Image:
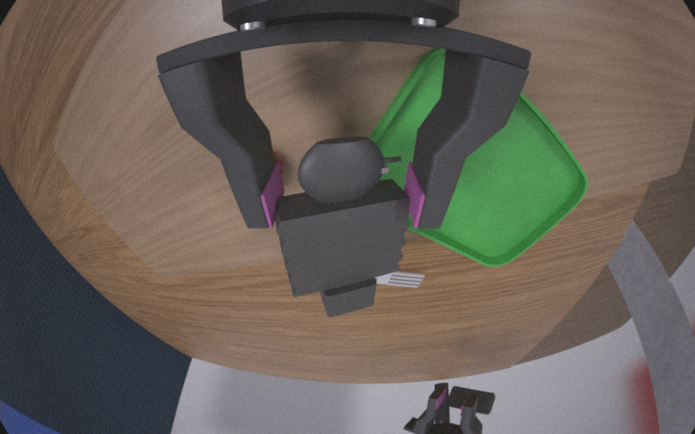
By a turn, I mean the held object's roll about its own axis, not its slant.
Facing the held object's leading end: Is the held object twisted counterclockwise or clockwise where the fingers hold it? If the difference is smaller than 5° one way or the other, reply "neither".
Clockwise
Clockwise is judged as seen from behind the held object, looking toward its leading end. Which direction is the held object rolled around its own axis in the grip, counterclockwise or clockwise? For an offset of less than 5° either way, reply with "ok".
Counterclockwise
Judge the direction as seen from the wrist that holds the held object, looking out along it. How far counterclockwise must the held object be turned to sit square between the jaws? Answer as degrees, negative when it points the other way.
-18
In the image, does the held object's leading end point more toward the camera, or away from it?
Away
